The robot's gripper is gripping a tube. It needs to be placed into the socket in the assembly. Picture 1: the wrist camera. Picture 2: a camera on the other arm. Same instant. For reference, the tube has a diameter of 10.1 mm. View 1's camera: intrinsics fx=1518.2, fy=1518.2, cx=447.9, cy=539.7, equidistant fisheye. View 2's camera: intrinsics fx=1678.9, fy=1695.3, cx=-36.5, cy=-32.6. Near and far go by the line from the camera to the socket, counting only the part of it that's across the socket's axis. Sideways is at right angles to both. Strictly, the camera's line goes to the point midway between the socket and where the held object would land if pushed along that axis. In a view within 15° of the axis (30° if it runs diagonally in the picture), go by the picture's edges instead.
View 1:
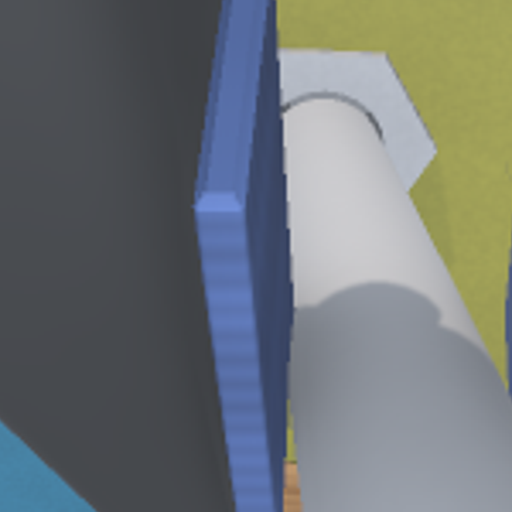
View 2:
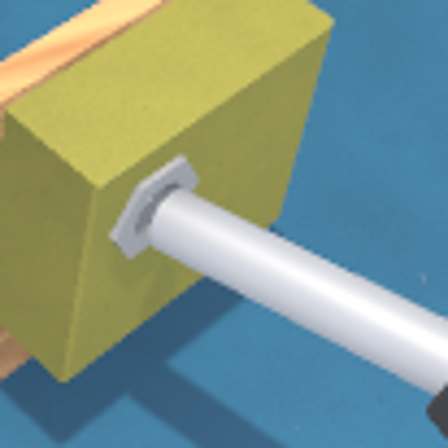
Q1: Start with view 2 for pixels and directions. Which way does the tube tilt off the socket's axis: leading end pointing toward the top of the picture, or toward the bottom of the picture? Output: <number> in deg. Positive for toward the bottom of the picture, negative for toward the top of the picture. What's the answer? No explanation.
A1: 12
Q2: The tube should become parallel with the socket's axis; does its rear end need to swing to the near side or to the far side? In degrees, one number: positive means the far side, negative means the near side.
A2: 7
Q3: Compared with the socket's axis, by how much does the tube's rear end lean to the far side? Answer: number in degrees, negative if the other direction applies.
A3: -7
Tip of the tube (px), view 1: (322, 157)
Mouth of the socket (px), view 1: (324, 146)
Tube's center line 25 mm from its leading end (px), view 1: (343, 227)
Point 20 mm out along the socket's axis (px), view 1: (311, 249)
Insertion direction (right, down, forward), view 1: [-0.03, -0.61, 0.79]
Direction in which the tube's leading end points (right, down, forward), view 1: [-0.14, -0.43, 0.89]
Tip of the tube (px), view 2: (169, 219)
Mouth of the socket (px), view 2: (157, 209)
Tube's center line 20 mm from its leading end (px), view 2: (276, 273)
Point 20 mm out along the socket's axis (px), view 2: (253, 289)
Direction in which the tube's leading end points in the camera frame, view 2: [-0.73, -0.32, 0.60]
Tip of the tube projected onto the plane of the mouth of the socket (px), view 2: (157, 209)
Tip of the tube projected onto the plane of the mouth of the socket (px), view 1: (324, 146)
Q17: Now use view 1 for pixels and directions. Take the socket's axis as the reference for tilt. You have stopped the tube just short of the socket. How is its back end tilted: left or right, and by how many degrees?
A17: Right, 5°
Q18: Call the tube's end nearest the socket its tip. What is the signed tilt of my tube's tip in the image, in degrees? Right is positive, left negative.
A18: -5°
